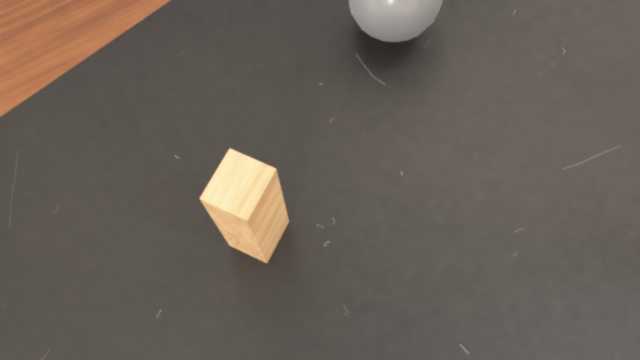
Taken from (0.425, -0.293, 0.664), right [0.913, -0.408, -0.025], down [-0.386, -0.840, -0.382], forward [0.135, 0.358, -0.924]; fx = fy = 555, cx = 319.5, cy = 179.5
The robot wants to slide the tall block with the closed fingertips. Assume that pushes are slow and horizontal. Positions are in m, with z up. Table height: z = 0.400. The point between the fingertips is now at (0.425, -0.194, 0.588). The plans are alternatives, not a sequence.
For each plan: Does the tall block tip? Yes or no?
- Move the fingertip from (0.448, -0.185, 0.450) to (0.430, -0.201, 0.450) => Yes
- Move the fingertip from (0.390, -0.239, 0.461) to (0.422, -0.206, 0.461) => Yes
